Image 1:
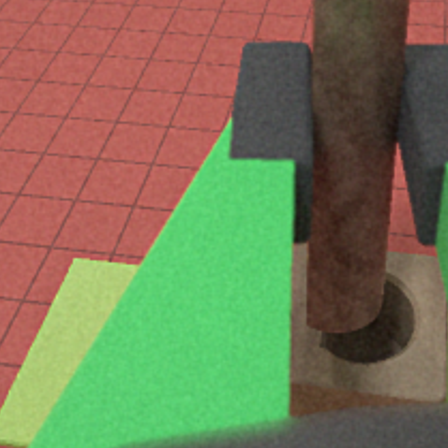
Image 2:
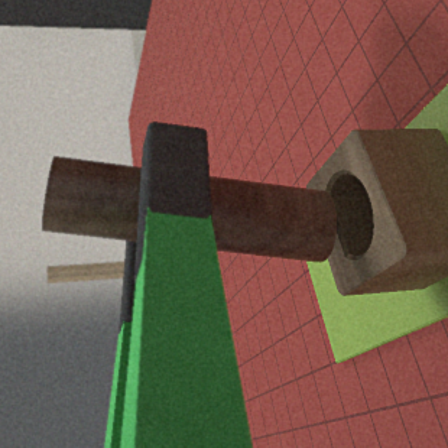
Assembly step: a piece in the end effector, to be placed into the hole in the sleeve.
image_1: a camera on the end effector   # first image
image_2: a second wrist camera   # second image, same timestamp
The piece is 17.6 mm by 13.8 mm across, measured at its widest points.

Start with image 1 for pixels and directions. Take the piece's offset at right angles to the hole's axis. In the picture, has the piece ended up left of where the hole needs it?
Yes
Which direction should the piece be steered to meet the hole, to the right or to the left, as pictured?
It should be steered to the right.
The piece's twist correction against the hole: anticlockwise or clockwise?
The twist correction is clockwise.
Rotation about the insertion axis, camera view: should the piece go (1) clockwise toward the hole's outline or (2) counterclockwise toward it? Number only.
1
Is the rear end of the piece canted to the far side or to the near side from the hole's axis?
Far side
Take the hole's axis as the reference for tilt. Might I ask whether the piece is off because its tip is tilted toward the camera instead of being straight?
Yes
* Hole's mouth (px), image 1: (362,312)
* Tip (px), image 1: (333,296)
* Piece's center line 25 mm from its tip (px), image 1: (339,184)
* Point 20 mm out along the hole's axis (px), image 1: (366,242)
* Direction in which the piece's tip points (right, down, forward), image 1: [-0.01, 0.87, 0.49]
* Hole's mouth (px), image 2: (346,214)
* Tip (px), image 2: (320,225)
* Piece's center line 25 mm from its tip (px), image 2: (223,214)
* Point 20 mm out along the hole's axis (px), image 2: (270,217)
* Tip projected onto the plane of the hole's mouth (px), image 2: (337,224)
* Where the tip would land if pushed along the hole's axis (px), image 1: (333,311)
